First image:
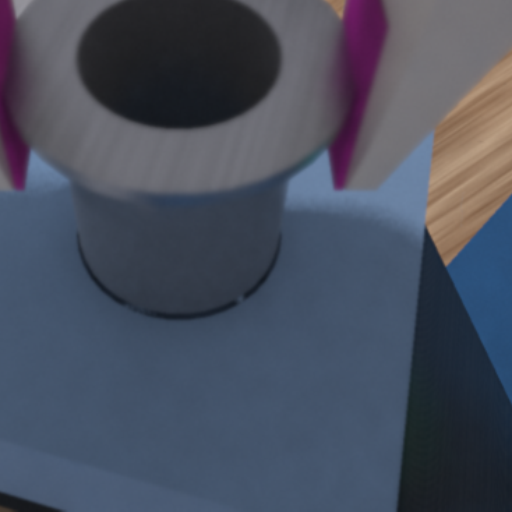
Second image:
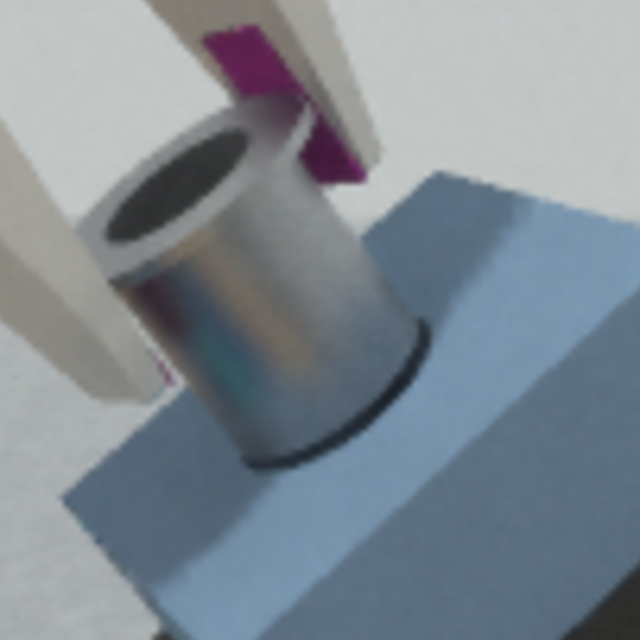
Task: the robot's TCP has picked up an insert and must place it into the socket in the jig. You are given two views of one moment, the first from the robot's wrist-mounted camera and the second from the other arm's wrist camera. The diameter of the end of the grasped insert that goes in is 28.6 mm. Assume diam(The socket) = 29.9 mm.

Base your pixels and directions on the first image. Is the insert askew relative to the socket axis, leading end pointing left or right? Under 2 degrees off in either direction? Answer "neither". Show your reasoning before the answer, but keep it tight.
Leading end at (179, 225)
30 mm back along its center line: (179, 73)
If it were straight, that would be at (178, 72)
The difference has a component of 0.3 px right
At about 8.88 px/mm, that's 0.3 / 8.88 = 0.0 mm
Its back end leans asin(0.0 / 30) = 0° that way
=> neither

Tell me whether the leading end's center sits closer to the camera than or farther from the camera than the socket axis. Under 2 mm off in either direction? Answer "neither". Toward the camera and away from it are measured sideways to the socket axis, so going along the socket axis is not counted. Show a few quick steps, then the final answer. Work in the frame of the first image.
The first image: leading end at (179, 225), socket at (179, 228)
The second image: leading end at (325, 381), socket at (334, 391)
Let g be the gap along the axis, d the offset away from the first image's camera, and s the offset to the right in the first image
s ≈ 0.0 mm
In the first image it looks 0.5 mm out along the axis: 0.57 g + 0.82 d = 0.5
In the second image it looks 1.7 mm out along the axis: 0.92 g - 0.36 d - 0.17 s = 1.7
Solving: g = 1.6 mm, d = -0.5 mm
=> neither
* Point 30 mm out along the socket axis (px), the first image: (179, 80)
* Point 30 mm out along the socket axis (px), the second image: (201, 214)
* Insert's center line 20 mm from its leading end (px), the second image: (237, 264)
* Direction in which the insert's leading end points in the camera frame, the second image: [0.57, 0.78, 0.25]
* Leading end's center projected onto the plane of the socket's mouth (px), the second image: (332, 390)
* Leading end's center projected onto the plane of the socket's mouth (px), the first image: (179, 231)
